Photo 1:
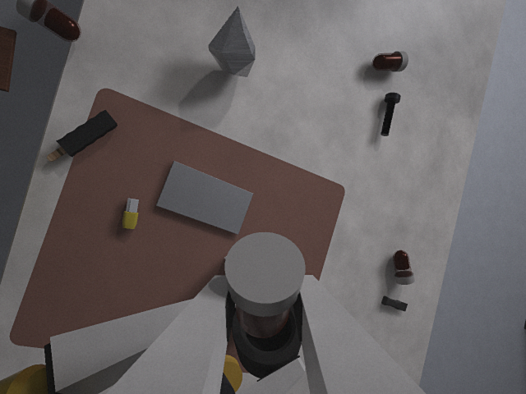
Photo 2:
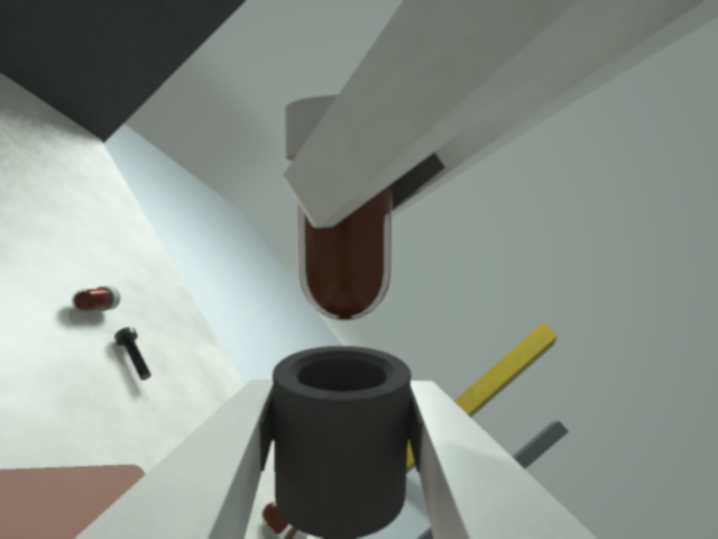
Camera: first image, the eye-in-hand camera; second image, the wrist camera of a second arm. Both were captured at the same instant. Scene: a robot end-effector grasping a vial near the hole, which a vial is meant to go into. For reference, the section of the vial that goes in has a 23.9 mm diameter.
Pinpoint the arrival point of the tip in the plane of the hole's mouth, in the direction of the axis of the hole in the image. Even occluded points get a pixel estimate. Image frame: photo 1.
(262, 329)
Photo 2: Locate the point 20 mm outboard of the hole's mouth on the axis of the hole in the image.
(343, 298)
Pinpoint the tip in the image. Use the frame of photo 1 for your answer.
(262, 319)
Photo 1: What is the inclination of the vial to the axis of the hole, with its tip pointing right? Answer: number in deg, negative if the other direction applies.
-1.6
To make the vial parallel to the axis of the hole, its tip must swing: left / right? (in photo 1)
Right
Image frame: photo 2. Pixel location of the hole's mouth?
(342, 368)
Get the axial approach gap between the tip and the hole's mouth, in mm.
15.5 mm
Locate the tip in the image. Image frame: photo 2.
(344, 318)
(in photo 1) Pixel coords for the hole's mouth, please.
(268, 325)
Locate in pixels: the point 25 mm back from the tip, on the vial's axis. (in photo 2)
(344, 222)
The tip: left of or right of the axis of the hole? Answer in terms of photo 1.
Left
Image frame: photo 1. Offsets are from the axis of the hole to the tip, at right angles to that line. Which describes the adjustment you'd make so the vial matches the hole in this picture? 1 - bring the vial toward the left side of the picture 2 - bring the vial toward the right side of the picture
2
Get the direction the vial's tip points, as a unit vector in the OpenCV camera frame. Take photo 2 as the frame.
[0.00, 0.99, 0.15]
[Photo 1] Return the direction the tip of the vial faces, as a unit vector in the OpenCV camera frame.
[-0.02, 0.65, 0.76]
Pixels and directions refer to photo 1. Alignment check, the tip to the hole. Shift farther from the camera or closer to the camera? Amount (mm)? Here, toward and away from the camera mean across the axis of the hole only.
Farther, 2.2 mm
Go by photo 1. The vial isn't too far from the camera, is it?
No, it isn't.
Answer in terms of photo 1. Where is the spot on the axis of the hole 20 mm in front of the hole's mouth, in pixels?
(268, 311)
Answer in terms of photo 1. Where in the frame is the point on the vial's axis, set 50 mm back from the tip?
(264, 267)
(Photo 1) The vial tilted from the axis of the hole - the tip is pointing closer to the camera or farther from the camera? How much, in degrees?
Closer, 2.1 deg
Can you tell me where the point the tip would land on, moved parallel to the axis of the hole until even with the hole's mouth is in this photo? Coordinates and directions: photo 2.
(344, 373)
